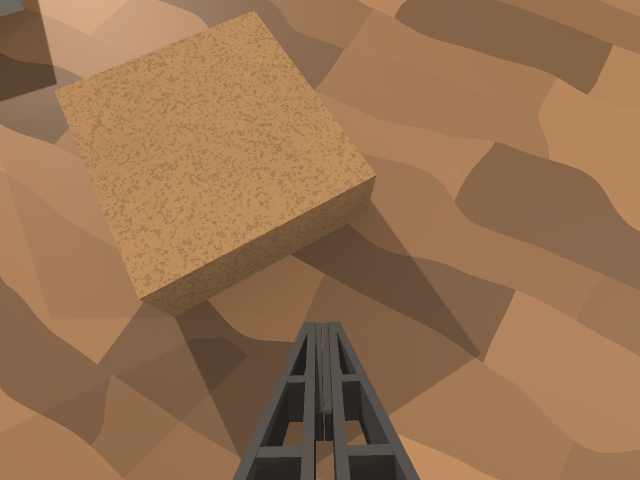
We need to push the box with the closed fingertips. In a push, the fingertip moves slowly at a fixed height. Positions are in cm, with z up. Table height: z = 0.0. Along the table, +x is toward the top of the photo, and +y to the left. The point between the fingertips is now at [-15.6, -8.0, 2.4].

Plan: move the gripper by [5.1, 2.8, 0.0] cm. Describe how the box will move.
It slides along with almost no turn.

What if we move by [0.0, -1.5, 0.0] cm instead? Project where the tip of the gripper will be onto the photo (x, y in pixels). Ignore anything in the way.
[373, 333]

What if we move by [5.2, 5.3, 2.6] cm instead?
[127, 126]

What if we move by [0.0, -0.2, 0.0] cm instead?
[328, 333]

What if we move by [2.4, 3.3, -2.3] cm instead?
[233, 275]

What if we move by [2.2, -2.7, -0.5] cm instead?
[407, 266]
